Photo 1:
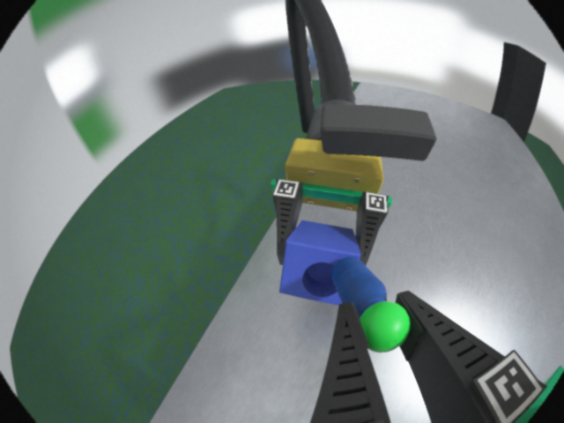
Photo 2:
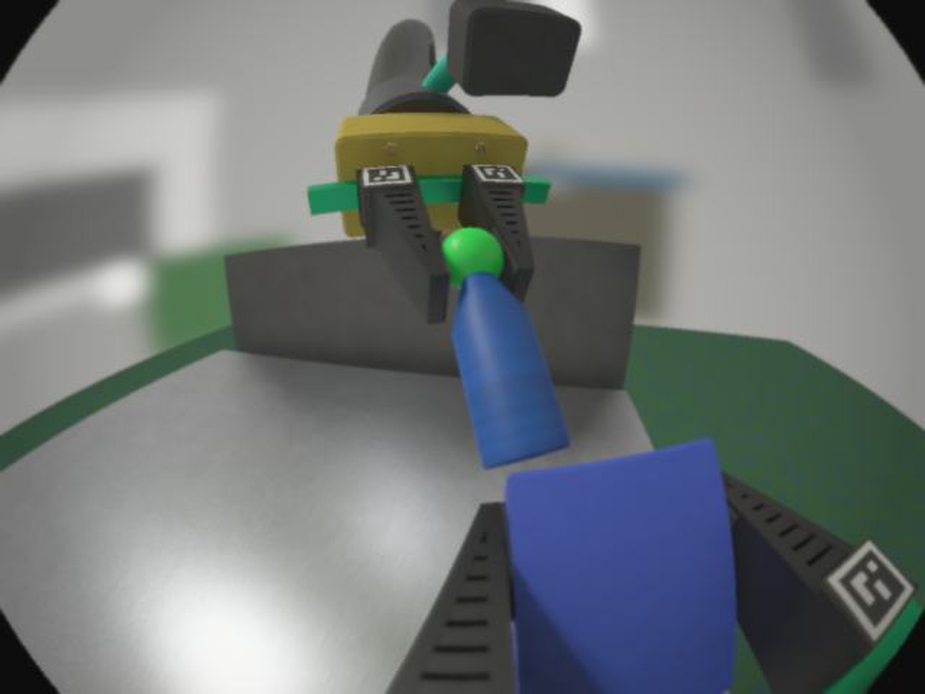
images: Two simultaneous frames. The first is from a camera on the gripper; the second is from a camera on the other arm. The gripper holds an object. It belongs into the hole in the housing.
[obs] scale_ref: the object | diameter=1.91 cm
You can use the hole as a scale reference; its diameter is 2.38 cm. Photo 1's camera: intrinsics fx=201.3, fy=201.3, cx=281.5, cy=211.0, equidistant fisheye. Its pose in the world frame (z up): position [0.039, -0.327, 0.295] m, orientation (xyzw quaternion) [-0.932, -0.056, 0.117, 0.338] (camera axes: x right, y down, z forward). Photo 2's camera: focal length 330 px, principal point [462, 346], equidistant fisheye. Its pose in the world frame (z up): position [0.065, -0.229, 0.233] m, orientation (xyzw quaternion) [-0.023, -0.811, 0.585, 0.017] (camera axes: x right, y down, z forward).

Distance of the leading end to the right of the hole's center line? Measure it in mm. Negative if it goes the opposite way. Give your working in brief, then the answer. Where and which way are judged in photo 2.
Leading end at [527, 459], hole at [580, 476]
Gap along the axis ≈ 4.0 mm
Pushed straight in, it lands at [529, 477]
Its miss has a component of 50.8 px left
Scale that way ≈ 4.5 px/mm
Offset = 50.8 / 4.5 = 11.3 mm
=> -11.3
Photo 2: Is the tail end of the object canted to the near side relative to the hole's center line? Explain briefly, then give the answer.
Leading end at [527, 459]
50 mm back along its center line: [473, 266]
If it were straight, that would be at [503, 278]
The difference has a component of 21.6 px to the near side
At about 2.55 px/mm, that's 21.6 / 2.55 = 8.5 mm
Its tail end leans asin(8.5 / 50) = 10° that way, so its leading end points to the far side
=> Yes
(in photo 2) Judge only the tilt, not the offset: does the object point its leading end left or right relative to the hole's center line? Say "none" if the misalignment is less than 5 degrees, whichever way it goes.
Right
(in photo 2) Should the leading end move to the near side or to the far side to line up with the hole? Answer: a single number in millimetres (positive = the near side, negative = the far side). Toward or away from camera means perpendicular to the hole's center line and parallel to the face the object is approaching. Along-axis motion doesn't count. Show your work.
Photo 2: leading end at [527, 459], hole at [580, 476]
Photo 1: leading end at [348, 273], hole at [322, 280]
Let g be the gap along the axis, d the offset away from photo 2's camera, and s the offset to the right in photo 2
s ≈ -11.3 mm
In photo 2 it looks 5.4 mm out along the axis: 0.99 g - 0.11 d - 0.01 s = 5.4
In photo 1 it looks -5.7 mm out along the axis: 0.49 g + 0.85 d - 0.21 s = -5.7
Solving: g = 4.0 mm, d = -11.8 mm
=> -11.8
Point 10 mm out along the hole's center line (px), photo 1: [320, 289]
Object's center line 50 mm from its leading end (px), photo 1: [381, 323]
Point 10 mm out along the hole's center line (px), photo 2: [574, 436]
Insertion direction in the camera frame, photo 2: [0.04, 0.85, -0.52]
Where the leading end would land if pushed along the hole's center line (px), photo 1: [348, 270]
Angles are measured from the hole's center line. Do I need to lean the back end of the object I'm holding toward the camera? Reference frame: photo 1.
No.
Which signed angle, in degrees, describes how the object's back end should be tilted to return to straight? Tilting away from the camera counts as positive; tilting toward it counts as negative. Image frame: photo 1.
+6°
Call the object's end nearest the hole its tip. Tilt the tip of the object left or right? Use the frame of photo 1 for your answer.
Right
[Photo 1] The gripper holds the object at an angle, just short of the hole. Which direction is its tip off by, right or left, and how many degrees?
Left, 11 degrees
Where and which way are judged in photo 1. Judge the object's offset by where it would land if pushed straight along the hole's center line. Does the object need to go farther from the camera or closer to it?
Farther from the camera, by 6.9 mm.
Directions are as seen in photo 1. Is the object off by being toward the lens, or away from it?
Toward the lens, 6.9 mm.
